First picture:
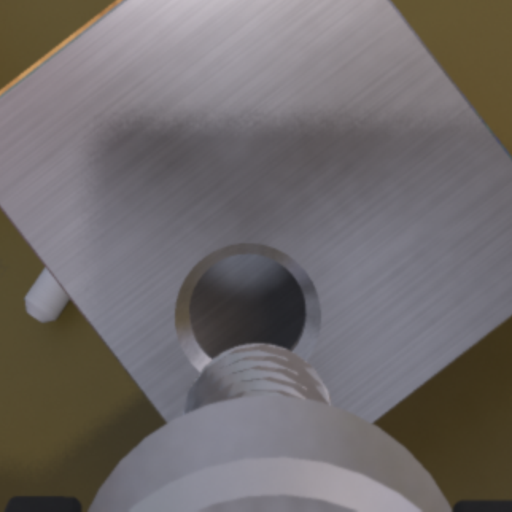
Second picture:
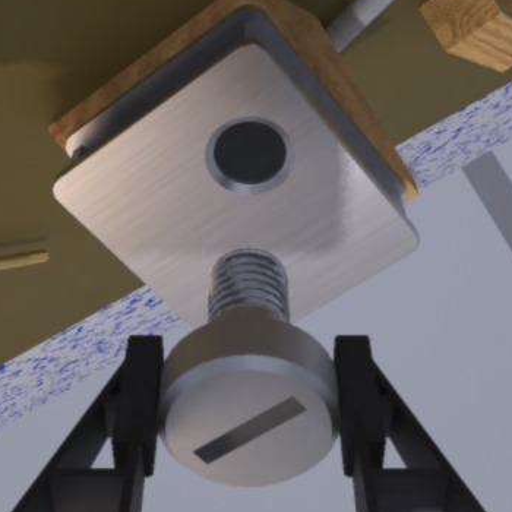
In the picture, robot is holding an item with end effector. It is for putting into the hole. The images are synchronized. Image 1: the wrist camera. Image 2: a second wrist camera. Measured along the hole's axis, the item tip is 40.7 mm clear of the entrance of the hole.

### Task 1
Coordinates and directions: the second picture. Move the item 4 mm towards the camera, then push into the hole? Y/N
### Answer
Yes. It's already straight, so go ahead.
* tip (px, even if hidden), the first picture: (258, 415)
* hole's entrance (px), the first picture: (247, 316)
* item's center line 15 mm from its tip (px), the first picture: (263, 491)
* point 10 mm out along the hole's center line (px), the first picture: (249, 343)
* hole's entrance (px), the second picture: (250, 156)
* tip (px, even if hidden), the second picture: (248, 278)
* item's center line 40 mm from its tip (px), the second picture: (248, 427)
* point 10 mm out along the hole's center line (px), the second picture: (250, 179)
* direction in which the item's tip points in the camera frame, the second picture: [0.00, -0.55, 0.84]
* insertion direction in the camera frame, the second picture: [0.00, -0.55, 0.84]
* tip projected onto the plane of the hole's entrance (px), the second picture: (248, 172)
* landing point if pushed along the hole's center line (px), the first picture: (250, 286)
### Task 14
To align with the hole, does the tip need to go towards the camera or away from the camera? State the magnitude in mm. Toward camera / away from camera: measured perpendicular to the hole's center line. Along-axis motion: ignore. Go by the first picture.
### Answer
away, 4 mm
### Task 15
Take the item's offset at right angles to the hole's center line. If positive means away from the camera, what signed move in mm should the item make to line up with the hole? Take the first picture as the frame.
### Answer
+4 mm
